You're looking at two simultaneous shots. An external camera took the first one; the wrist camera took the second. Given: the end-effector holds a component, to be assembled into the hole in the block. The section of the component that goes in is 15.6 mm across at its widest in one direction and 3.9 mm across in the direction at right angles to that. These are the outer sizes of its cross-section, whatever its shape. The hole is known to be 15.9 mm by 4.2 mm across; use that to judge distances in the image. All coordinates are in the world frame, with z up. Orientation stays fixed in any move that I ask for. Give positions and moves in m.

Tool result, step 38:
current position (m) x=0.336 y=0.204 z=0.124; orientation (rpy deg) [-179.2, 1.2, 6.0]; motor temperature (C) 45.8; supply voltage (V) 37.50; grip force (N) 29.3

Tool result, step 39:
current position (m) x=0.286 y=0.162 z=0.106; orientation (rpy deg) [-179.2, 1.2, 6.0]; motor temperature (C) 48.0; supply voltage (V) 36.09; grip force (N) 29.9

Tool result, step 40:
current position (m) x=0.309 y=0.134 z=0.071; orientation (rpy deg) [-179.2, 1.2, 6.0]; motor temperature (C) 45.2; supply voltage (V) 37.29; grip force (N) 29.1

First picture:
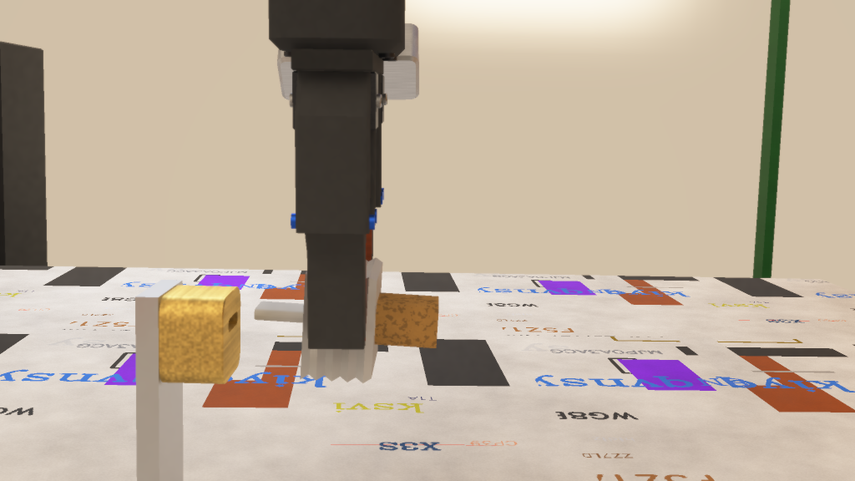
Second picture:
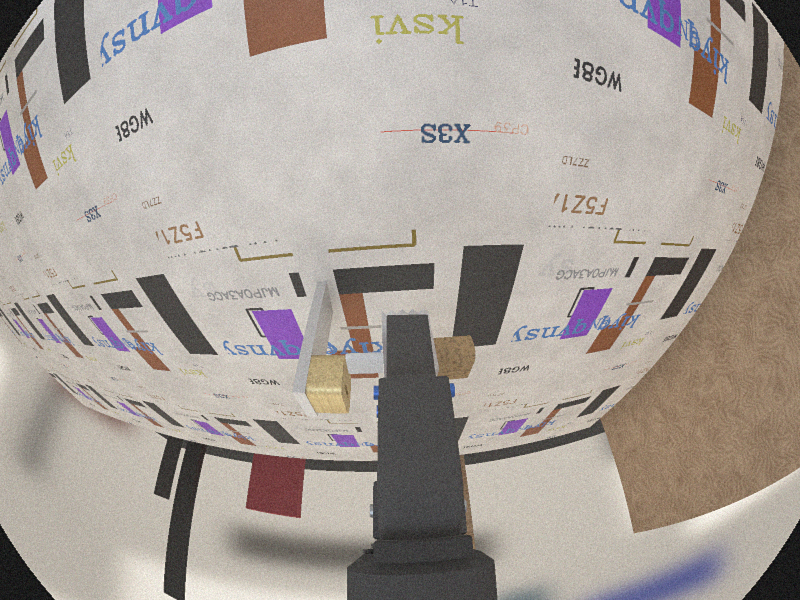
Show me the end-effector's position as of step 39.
x=0.286 y=0.162 z=0.106

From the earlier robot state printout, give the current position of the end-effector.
x=0.309 y=0.134 z=0.071

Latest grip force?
29.1 N

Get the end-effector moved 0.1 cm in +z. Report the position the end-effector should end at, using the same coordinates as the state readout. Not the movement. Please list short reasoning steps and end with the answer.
Now at x=0.309 y=0.134 z=0.071
Move by x=0.000 y=0.000 z=0.001
x: 0.309 + 0.000 = 0.309
y: 0.134 + 0.000 = 0.134
z: 0.071 + 0.001 = 0.072
=> x=0.309 y=0.134 z=0.072
